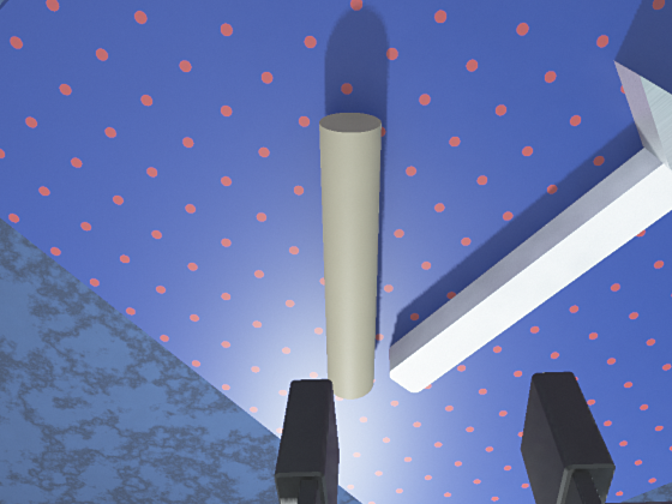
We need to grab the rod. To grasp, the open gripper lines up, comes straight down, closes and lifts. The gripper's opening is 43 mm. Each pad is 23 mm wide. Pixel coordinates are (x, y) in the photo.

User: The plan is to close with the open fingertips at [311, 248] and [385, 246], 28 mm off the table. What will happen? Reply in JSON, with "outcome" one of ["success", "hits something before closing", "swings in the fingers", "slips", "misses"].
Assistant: {"outcome": "slips"}
